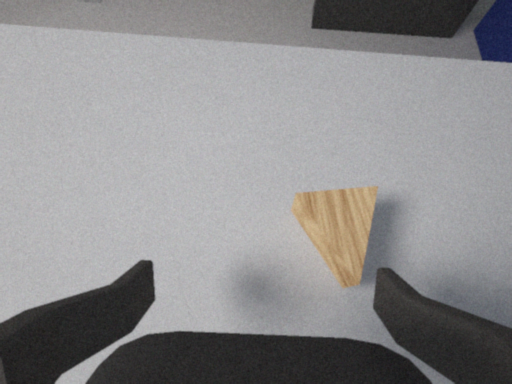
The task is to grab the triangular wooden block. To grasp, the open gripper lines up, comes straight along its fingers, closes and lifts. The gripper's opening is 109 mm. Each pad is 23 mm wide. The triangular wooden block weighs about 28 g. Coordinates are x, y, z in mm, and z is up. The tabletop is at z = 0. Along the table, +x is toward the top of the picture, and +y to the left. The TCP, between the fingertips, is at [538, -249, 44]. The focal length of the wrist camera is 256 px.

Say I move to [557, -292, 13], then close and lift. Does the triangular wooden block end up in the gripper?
Yes.
